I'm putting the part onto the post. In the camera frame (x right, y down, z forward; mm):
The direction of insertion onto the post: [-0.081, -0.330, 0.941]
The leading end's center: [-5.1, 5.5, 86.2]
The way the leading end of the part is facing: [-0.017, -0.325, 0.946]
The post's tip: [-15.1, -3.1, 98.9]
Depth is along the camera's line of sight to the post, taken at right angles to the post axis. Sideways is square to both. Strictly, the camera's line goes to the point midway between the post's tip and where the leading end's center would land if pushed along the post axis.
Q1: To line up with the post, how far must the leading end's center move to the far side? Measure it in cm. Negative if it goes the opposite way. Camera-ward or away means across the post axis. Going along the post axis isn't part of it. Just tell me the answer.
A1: -0.30
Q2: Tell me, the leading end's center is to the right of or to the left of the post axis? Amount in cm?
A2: right, 0.91 cm
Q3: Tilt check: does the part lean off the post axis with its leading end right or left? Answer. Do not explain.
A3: right
